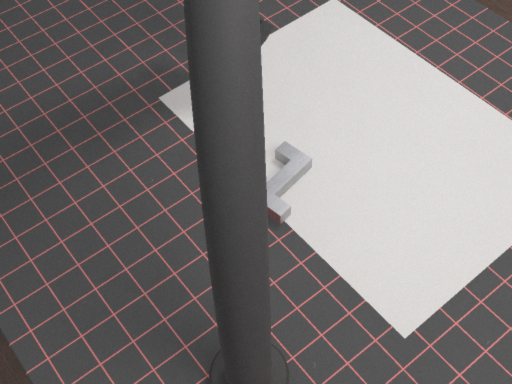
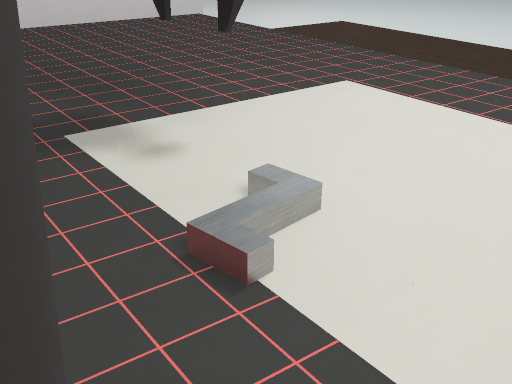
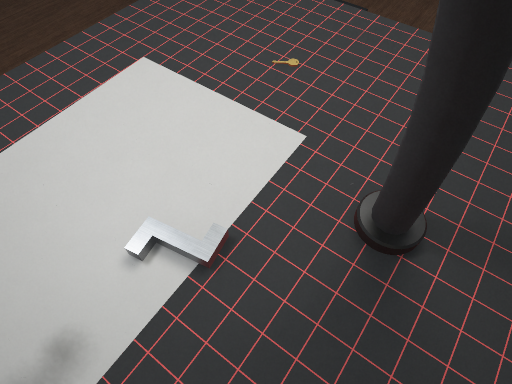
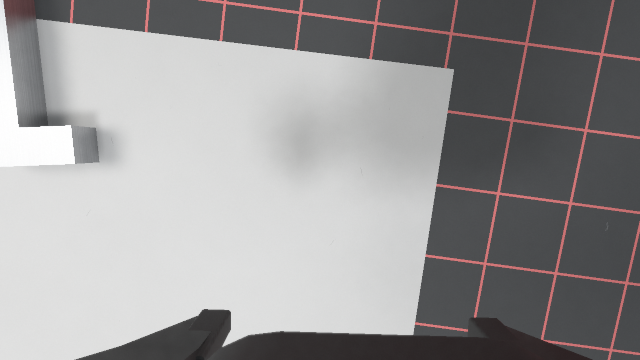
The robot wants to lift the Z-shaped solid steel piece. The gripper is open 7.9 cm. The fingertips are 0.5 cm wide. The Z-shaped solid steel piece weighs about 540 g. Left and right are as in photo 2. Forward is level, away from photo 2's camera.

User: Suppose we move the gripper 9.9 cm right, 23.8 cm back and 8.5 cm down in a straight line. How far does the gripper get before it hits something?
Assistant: About 24.9 cm
